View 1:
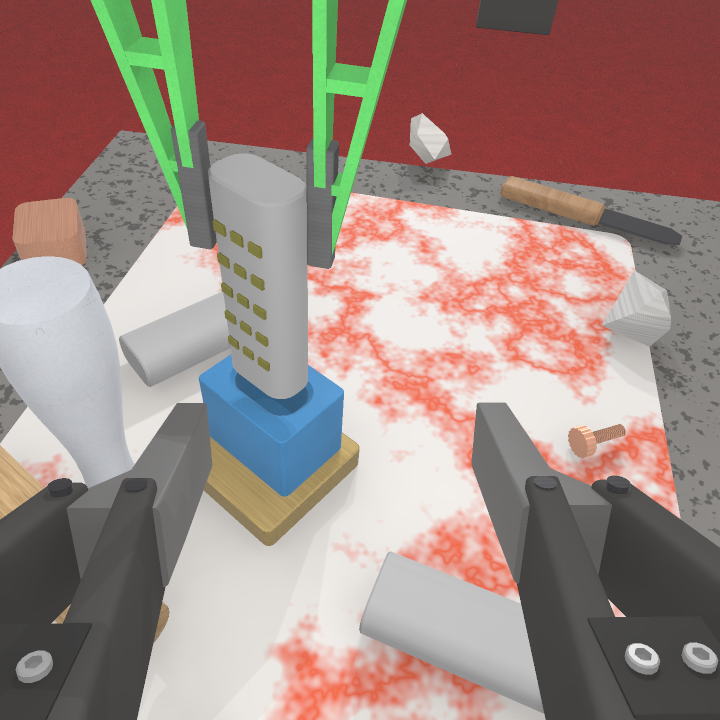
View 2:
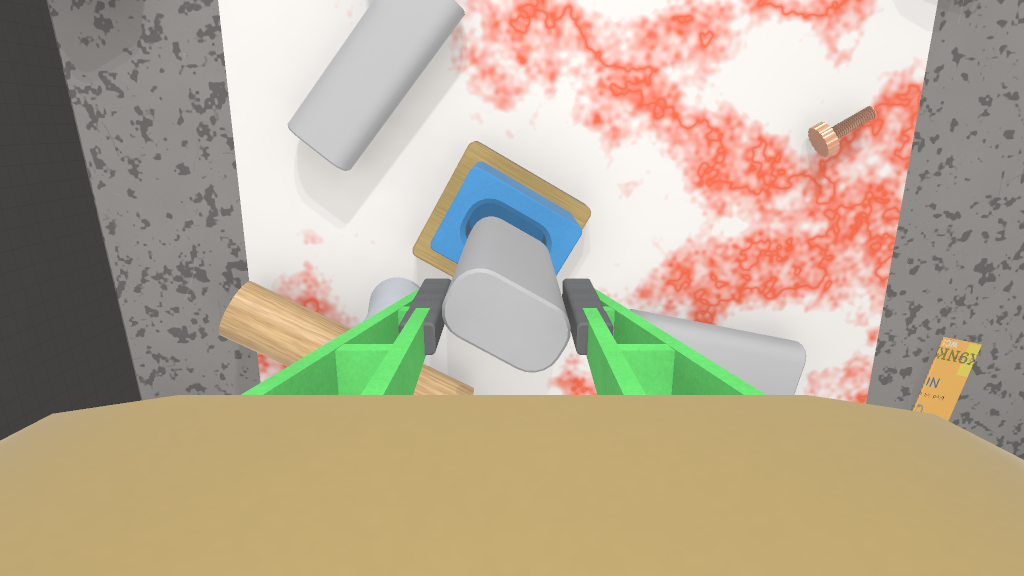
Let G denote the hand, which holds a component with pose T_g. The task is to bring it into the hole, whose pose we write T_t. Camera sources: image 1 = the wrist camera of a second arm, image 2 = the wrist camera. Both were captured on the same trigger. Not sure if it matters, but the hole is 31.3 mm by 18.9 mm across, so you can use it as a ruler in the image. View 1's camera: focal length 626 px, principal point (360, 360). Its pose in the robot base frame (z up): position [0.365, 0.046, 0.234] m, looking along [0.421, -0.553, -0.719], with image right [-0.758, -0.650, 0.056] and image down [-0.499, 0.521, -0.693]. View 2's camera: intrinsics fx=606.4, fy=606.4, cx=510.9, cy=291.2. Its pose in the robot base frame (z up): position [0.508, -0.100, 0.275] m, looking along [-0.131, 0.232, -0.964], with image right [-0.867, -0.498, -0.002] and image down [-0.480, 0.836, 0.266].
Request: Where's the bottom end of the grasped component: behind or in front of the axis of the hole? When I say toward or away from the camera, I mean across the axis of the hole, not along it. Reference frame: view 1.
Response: in front
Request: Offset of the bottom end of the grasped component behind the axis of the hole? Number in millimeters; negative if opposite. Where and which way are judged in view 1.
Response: -3
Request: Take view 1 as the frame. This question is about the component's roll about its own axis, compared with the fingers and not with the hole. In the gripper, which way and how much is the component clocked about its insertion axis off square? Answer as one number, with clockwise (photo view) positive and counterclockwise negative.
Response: 29.9°
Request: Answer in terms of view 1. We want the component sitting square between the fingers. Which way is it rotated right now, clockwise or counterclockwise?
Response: Right now it's rotated clockwise, by 29.9°.
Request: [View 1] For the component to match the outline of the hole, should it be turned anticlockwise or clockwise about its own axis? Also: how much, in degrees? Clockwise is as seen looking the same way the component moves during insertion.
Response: 0.0 degrees
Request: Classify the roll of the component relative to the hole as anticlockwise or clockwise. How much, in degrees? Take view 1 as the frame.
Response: 0.0 degrees
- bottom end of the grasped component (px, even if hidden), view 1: (270, 371)
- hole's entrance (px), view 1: (271, 384)
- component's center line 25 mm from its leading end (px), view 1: (266, 323)
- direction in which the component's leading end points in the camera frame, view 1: [-0.06, 0.69, 0.72]
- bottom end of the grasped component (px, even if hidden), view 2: (508, 251)
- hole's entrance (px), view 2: (506, 238)
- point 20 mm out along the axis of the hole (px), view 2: (505, 249)
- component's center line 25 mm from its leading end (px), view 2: (507, 267)
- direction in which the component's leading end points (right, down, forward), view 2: [0.00, -0.27, 0.96]
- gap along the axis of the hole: 10 mm
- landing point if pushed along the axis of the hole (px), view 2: (508, 245)
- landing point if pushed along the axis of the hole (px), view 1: (271, 389)
